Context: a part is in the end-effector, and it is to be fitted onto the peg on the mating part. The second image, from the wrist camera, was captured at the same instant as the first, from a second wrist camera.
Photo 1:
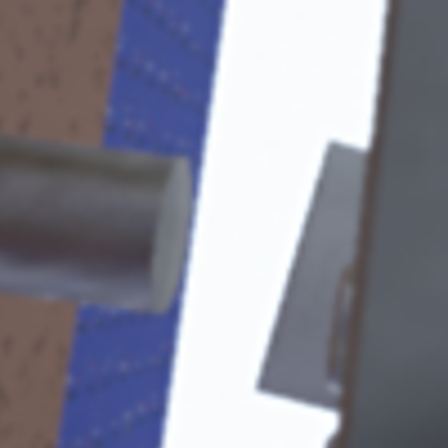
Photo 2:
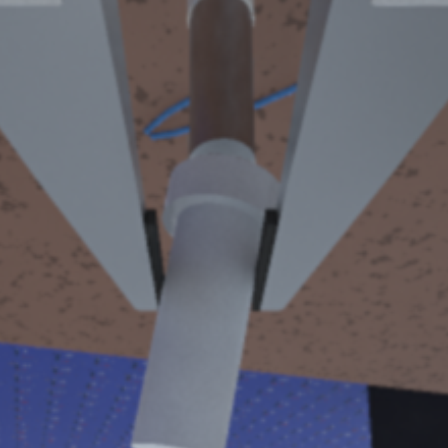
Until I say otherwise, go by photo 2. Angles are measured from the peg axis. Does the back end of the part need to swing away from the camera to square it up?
No
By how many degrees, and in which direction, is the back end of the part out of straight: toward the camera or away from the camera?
4°, away from the camera
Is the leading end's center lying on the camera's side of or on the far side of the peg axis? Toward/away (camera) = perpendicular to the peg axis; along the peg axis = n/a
Camera's side
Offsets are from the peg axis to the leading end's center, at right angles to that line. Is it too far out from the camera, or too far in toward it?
Too far in toward the camera, 7.6 mm.
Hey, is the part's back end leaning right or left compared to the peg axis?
Left
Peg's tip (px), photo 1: (173, 235)
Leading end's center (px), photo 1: (290, 263)
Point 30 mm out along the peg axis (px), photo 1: (430, 266)
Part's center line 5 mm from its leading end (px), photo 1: (334, 275)
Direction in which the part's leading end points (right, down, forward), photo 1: [-0.94, -0.28, -0.17]
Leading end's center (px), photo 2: (226, 192)
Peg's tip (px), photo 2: (222, 163)
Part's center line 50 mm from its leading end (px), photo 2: (190, 379)
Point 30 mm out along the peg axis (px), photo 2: (222, 262)
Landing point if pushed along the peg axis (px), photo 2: (226, 142)
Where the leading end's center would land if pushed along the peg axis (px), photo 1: (157, 246)
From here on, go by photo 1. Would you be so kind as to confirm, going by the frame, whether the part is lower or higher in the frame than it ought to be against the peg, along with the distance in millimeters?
Lower, 1.5 mm
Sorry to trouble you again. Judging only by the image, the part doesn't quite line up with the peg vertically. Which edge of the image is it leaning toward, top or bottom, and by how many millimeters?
Bottom, 1.5 mm
